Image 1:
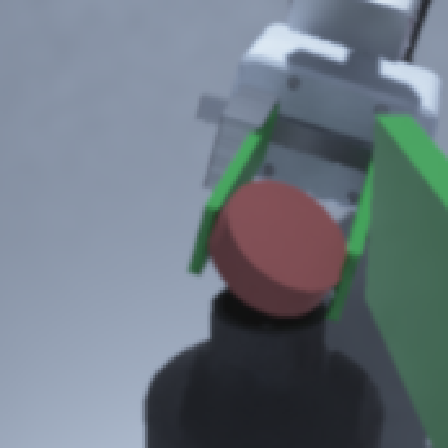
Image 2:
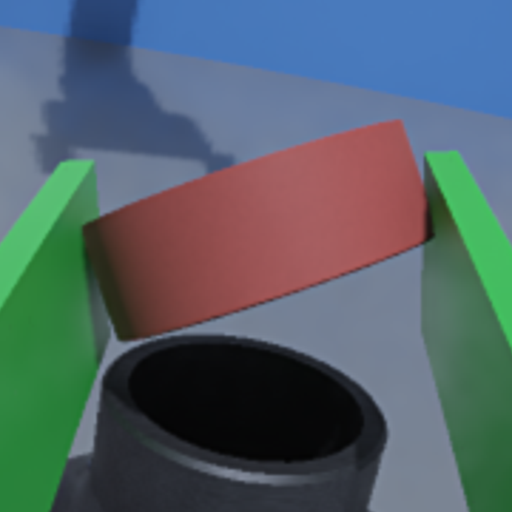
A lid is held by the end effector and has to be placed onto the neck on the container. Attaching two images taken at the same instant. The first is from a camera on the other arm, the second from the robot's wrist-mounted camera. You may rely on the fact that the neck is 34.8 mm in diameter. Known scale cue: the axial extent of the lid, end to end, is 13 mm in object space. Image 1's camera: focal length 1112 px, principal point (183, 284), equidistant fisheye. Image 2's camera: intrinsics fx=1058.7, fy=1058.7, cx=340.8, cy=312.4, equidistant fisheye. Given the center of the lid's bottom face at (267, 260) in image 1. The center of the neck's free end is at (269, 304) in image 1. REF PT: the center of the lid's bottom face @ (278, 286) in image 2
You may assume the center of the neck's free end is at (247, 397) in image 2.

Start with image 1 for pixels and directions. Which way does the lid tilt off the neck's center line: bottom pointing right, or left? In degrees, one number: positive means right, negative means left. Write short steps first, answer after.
Bottom at (267, 260)
10 mm back along its center line: (283, 241)
If it were straight, that would be at (268, 229)
The difference has a component of 15.3 px right
At about 3.49 px/mm, that's 15.3 / 3.49 = 4.4 mm
Its upper end leans asin(4.4 / 10) = 26° that way, so its bottom points left
=> -26
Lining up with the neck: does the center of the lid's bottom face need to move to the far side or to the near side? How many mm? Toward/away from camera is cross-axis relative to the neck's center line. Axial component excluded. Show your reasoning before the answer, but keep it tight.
Image 1: bottom at (267, 260), neck at (269, 304)
Image 2: bottom at (278, 286), neck at (247, 397)
Let g be the gap along the axis, d the offset away from image 1's camera, and s the offset to the right in image 1
s ≈ -1.0 mm
In image 1 it looks 12.6 mm out along the axis: 0.89 g + 0.46 d = 12.6
In image 2 it looks 13.0 mm out along the axis: 0.88 g - 0.46 d - 0.1 s = 13.0
Solving: g = 14.4 mm, d = -0.5 mm
=> 0.5 mm to the far side
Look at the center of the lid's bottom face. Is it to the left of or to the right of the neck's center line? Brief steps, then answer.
Bottom at (267, 260), neck at (269, 304)
Gap along the axis ≈ 14.4 mm
Pushed straight on, it lands at (265, 304)
Its miss has a component of 3.4 px left
Scale that way ≈ 3.36 px/mm
Offset = 3.4 / 3.36 = 1.0 mm
=> left
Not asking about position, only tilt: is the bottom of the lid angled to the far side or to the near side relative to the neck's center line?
far side
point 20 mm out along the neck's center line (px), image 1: (271, 243)
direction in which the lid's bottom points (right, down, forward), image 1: [-0.41, 0.55, 0.73]
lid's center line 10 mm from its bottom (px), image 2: (250, 203)
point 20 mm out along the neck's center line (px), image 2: (279, 241)
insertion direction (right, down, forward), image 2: [-0.22, 0.90, 0.38]
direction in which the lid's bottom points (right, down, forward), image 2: [0.31, 0.94, 0.10]
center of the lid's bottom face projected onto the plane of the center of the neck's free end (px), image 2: (254, 396)
